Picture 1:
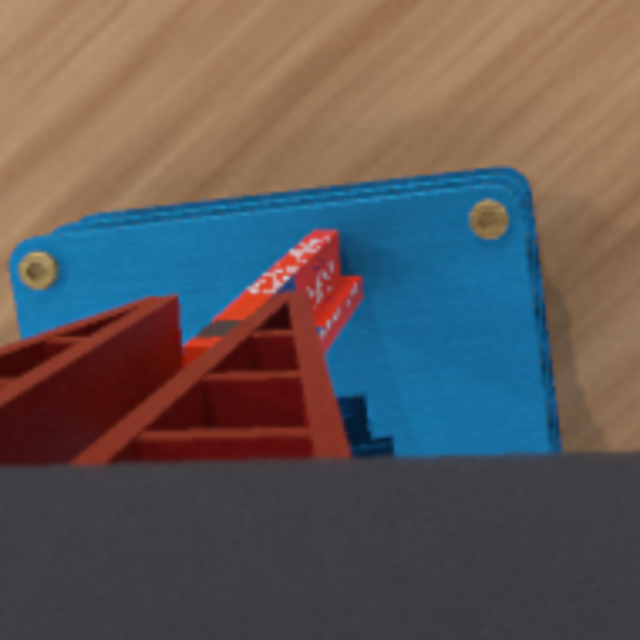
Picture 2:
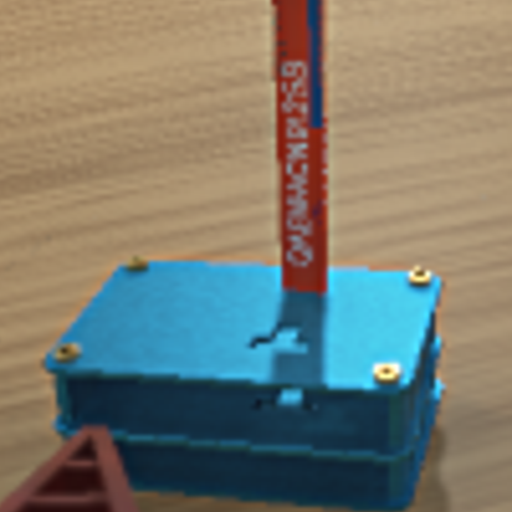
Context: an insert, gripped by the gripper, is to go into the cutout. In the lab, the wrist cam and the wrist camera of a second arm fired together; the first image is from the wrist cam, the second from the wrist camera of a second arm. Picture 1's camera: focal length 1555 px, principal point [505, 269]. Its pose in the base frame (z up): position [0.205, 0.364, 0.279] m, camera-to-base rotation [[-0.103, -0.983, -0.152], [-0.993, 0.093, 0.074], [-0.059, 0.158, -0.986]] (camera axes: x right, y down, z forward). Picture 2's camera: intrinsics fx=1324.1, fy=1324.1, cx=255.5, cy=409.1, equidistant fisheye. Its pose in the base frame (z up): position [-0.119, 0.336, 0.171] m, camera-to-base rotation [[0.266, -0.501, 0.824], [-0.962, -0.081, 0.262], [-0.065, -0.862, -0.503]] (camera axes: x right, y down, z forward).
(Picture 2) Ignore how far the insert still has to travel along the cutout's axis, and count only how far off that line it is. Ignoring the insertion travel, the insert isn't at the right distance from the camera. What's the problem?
It's too far from the camera.
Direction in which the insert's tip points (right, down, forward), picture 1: [0.03, -0.16, 0.99]
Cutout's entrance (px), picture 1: [353, 435]
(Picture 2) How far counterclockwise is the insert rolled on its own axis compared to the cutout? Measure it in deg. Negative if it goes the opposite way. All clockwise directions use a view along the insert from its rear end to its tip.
-4.9
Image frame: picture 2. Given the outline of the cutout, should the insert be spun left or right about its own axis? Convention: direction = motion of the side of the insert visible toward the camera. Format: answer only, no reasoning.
Right
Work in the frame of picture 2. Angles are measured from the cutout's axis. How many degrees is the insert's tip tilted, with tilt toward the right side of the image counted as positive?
-1.6°
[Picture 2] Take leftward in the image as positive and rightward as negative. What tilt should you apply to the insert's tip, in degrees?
-1.6°
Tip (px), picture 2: [309, 281]
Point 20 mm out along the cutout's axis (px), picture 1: [332, 469]
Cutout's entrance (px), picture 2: [284, 335]
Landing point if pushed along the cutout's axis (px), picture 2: [309, 283]
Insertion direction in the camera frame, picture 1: [0.06, -0.16, 0.99]
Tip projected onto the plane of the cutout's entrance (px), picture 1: [327, 264]
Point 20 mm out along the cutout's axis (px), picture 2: [279, 256]
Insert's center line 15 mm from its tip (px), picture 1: [313, 279]
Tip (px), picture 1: [327, 264]
